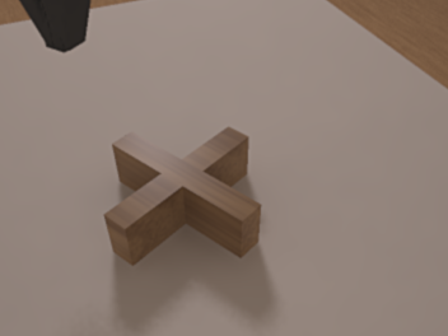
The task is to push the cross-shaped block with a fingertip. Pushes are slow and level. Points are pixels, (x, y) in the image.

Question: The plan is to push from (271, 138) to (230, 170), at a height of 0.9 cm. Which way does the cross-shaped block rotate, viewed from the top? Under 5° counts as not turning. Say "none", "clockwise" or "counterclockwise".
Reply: none
